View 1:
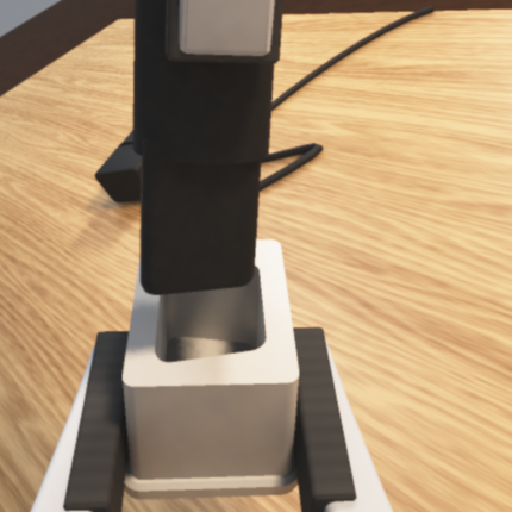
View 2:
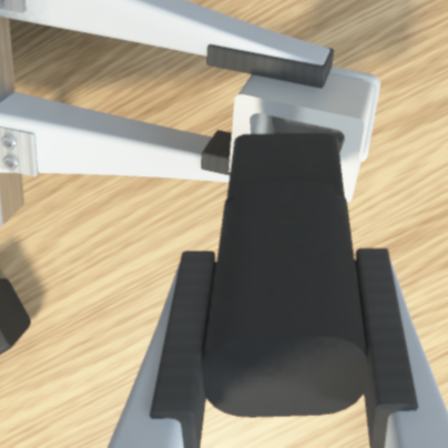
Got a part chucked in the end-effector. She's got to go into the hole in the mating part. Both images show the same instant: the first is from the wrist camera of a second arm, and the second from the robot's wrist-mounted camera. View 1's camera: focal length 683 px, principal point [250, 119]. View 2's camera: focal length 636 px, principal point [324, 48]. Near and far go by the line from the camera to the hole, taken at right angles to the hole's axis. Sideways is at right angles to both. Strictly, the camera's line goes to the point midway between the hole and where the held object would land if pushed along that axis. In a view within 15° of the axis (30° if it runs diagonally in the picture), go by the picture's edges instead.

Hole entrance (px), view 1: [211, 303]
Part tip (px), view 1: [193, 258]
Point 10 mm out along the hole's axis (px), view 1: [211, 260]
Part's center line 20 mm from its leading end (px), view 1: [197, 150]
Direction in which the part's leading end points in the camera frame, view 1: [-0.05, 0.97, 0.23]
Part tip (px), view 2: [286, 160]
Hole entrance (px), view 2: [294, 149]
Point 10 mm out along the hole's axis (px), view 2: [285, 169]
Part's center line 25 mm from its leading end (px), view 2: [286, 226]
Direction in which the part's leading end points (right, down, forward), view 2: [-0.05, -0.46, 0.89]
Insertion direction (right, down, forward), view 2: [0.19, -0.38, 0.90]
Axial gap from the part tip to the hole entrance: 10.4 mm
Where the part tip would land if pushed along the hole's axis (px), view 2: [295, 140]
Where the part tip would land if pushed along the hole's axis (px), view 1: [194, 303]
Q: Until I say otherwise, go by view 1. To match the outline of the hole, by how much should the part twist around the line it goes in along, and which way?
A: Clockwise, 5°.
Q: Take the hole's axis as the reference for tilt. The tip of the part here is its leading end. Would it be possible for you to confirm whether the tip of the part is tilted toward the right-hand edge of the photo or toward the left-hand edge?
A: It is tilted toward the left-hand edge.
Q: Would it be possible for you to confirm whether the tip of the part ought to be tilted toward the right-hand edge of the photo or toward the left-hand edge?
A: It ought to be tilted toward the right-hand edge.
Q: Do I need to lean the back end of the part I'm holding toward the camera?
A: Yes.
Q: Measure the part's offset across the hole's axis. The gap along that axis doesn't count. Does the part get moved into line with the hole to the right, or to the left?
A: right
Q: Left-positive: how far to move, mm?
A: -3.0 mm
